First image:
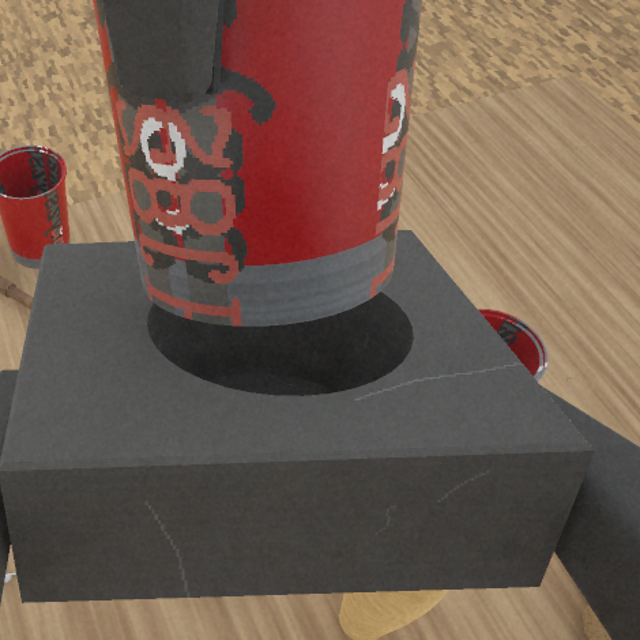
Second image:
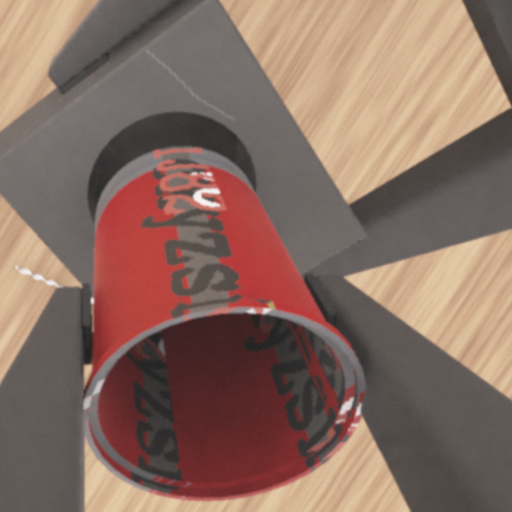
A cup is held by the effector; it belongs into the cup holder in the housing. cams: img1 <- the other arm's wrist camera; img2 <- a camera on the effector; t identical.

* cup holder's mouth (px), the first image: (276, 320)
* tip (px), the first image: (263, 268)
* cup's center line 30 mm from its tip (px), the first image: (255, 58)
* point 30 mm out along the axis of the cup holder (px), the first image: (292, 125)
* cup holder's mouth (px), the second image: (171, 194)
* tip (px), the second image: (175, 219)
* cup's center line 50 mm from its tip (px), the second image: (212, 373)
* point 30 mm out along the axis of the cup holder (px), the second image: (188, 254)
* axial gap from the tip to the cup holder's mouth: 8.2 mm
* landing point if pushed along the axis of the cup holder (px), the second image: (171, 204)
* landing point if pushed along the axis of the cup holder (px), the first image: (260, 315)
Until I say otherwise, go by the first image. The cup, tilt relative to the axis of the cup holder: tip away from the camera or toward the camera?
toward
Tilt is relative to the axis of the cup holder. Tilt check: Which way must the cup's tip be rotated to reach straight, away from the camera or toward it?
The tip must be rotated 2° away from the camera.
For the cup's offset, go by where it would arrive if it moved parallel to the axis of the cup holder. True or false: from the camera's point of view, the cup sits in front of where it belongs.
False
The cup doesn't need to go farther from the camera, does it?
No, it doesn't.
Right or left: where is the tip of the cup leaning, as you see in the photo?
right
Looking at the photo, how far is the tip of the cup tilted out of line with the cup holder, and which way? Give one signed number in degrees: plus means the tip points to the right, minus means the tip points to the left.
6°
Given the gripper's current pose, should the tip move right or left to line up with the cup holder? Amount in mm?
right, 2.6 mm
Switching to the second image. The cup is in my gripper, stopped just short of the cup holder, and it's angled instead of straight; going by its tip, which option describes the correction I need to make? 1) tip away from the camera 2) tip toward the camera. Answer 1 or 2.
1
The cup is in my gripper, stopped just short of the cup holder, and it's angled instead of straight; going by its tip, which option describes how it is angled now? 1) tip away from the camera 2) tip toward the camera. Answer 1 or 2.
2
